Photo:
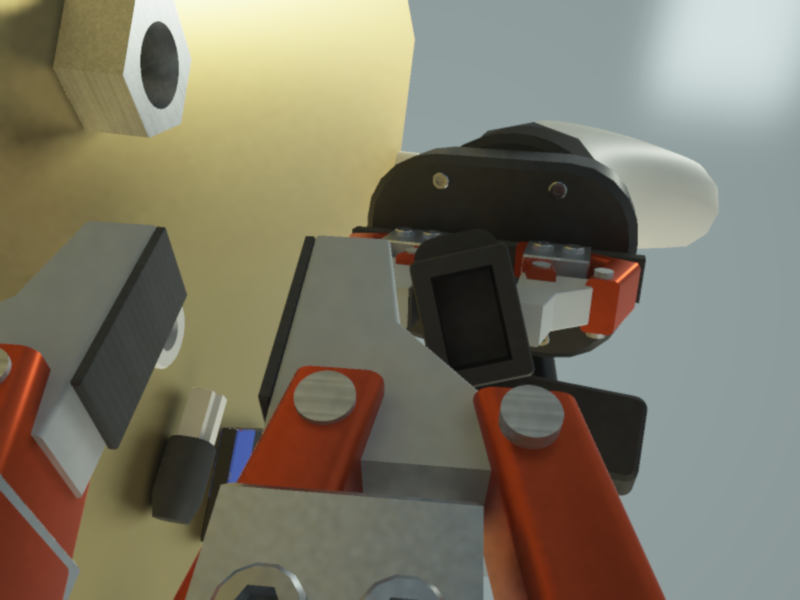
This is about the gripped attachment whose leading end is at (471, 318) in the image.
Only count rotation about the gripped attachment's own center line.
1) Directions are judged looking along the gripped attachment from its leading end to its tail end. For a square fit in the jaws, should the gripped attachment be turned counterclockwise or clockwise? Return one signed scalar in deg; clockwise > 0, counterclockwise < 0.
20
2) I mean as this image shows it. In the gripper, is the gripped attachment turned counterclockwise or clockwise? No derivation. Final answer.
Counterclockwise
